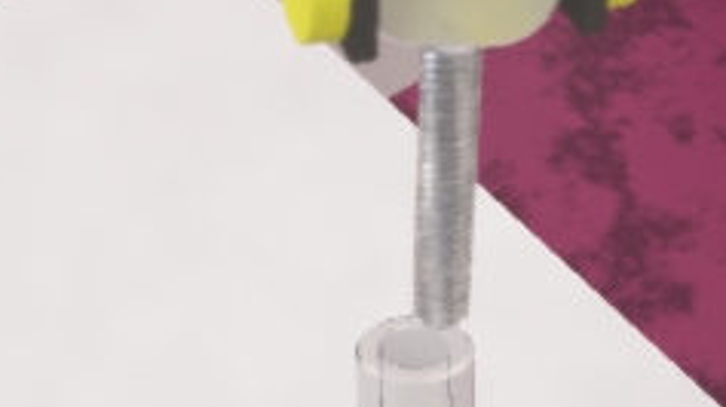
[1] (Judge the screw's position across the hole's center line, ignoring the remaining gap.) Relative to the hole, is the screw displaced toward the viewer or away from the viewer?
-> Away from the viewer
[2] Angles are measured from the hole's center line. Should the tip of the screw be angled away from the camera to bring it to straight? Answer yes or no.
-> no
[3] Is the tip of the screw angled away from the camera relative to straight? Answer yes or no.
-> yes
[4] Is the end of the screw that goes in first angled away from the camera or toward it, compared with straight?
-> away
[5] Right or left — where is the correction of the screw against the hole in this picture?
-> Left
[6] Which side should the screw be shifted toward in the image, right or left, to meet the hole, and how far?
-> Left, 2 mm
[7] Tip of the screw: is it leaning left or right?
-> Left.
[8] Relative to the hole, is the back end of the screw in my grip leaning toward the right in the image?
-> Yes
